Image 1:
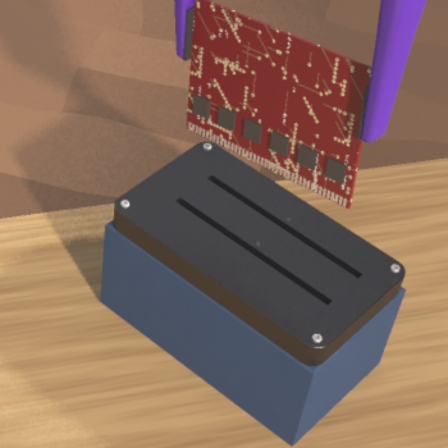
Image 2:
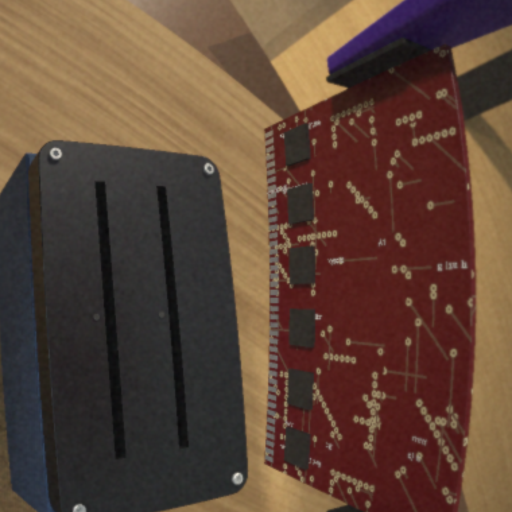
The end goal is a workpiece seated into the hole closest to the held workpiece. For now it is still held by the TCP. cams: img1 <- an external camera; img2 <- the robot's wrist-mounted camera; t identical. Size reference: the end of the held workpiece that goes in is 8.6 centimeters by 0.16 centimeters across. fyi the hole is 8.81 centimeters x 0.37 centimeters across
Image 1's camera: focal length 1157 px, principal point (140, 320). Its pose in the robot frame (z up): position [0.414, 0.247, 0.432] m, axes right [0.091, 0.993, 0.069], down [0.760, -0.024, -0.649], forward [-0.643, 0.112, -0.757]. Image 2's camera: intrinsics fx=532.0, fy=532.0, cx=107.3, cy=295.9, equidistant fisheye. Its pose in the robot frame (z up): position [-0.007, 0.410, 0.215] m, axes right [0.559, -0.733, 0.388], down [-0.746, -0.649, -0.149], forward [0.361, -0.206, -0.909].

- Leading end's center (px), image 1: (264, 166)
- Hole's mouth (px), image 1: (251, 249)
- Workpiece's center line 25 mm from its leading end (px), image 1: (271, 112)
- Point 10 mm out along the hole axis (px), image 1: (254, 233)
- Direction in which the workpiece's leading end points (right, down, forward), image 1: [-0.04, 0.78, 0.63]
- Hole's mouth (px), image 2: (173, 314)
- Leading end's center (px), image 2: (271, 296)
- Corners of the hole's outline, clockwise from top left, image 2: (156, 186), (165, 186), (188, 447), (179, 448)
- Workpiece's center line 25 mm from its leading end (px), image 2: (337, 296)
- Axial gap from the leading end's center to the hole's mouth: 48.6 mm
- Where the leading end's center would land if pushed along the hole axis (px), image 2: (175, 318)
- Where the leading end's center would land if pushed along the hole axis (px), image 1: (248, 248)
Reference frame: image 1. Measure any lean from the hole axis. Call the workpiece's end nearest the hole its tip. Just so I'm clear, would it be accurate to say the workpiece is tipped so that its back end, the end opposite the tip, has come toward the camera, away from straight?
No
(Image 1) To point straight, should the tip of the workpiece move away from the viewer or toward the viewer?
away
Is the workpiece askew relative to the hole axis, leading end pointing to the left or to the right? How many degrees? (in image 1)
Right, 4°
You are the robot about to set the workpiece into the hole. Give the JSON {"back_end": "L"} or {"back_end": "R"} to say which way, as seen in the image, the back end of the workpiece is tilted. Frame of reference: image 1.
{"back_end": "L"}
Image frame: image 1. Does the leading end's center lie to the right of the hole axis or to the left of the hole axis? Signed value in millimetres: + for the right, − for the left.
-1.5
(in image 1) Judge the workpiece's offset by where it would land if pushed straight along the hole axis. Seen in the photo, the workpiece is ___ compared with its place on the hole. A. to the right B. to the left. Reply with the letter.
B
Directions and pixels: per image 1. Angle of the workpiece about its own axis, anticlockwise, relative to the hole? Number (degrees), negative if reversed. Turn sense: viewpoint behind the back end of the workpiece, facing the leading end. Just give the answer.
-1
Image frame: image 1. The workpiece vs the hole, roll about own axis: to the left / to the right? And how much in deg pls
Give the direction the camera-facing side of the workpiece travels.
Left, 1°
